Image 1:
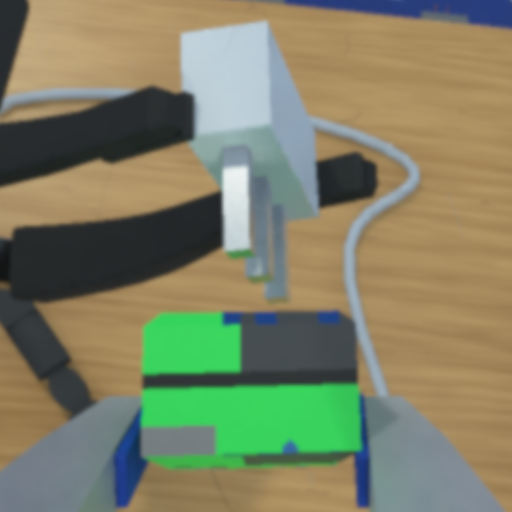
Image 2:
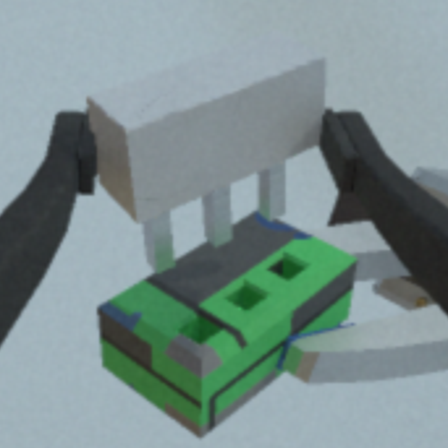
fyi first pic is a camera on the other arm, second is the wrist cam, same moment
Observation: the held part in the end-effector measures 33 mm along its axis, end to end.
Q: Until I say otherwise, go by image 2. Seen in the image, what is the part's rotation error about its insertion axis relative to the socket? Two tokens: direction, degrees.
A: clockwise 14
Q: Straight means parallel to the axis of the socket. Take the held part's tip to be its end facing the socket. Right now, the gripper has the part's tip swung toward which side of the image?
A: Right
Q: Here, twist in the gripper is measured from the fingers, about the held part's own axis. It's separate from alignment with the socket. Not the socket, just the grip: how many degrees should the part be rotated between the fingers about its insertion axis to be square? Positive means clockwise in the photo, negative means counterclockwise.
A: 30°
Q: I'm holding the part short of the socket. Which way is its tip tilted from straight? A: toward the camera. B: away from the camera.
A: B
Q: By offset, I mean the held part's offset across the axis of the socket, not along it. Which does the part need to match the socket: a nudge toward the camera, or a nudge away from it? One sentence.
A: It needs a nudge toward the camera.
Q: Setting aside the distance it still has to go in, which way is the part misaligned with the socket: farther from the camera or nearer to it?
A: Farther
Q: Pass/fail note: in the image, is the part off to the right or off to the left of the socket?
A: Off to the left
